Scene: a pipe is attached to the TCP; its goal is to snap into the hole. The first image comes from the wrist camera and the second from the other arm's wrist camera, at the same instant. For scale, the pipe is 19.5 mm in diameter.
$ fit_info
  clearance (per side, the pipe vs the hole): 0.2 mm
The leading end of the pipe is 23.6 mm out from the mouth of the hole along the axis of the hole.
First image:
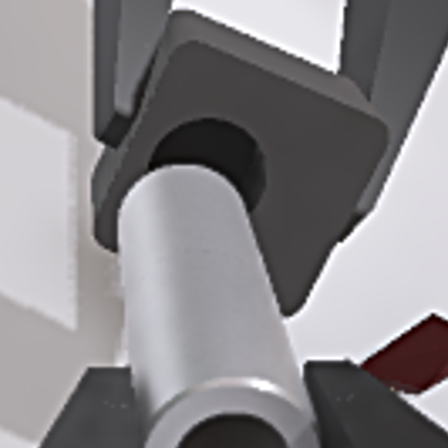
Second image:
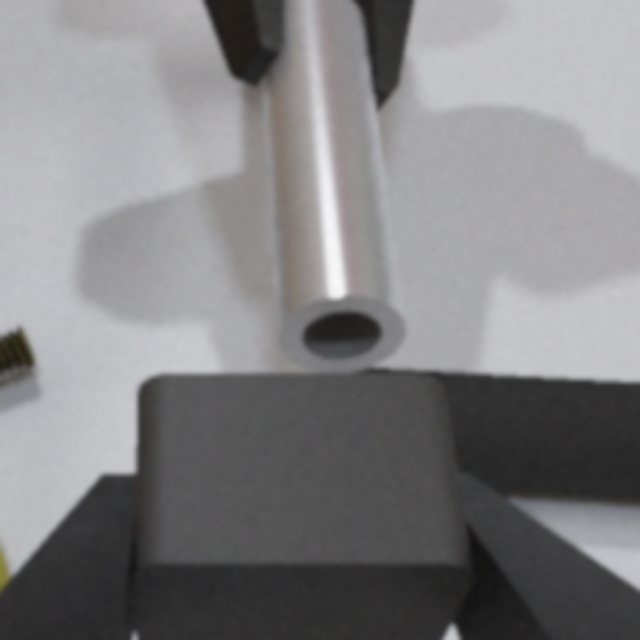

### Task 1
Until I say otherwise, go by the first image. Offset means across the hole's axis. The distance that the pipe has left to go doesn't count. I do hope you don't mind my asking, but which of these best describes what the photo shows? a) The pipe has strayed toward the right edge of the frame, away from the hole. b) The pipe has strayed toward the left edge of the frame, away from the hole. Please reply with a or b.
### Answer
b

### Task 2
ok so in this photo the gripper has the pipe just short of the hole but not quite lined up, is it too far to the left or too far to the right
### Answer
too far to the left
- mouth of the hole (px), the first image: (206, 176)
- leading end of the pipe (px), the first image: (182, 226)
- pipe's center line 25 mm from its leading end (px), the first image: (195, 289)
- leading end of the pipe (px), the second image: (341, 336)
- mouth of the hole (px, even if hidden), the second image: (321, 457)
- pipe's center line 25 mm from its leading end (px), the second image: (329, 216)
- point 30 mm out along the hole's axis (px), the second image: (307, 292)
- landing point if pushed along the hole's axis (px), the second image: (355, 467)
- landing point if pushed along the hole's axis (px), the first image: (172, 178)

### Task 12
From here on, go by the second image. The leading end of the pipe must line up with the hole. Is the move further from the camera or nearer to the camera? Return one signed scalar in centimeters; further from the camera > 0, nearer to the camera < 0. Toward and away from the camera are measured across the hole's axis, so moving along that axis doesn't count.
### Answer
-0.3
